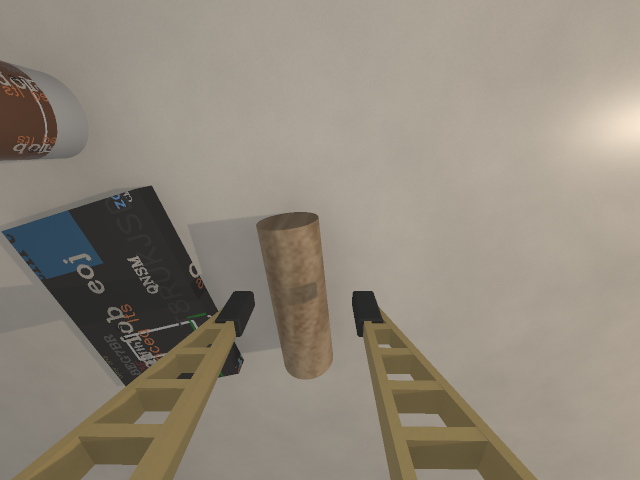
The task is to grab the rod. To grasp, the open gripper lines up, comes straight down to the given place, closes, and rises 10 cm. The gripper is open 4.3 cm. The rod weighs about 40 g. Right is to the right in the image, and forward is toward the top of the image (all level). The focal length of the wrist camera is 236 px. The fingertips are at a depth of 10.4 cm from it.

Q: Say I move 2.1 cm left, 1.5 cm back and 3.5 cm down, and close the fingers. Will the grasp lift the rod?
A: No

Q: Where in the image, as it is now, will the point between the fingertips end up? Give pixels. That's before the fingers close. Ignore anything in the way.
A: [273, 284]

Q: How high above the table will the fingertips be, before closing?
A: 0.5 cm
